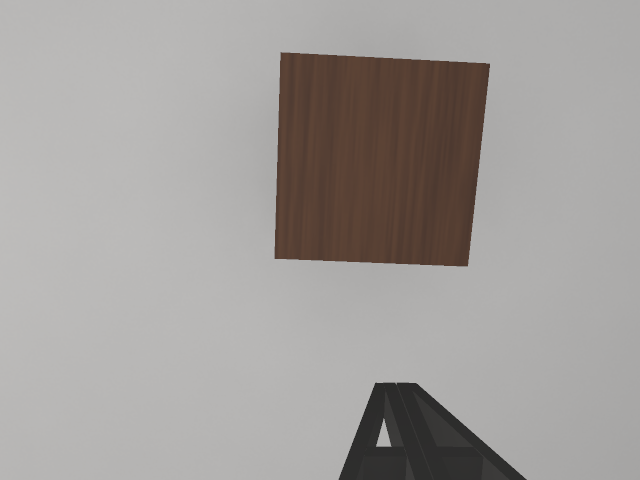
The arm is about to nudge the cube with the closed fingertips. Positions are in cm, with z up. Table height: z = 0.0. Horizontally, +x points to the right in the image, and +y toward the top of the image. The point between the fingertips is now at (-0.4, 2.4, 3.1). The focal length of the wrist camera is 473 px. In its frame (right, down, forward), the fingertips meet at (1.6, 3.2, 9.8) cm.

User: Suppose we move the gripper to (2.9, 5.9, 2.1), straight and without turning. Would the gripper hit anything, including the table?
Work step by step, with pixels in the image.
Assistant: Path of the gripper's tip: (395, 396) to (545, 223)
Height above the table: 3.1 cm to 2.1 cm
Nothing is in the way.
Answer: No.

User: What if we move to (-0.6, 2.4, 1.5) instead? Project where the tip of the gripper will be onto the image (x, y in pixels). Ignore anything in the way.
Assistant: (376, 363)
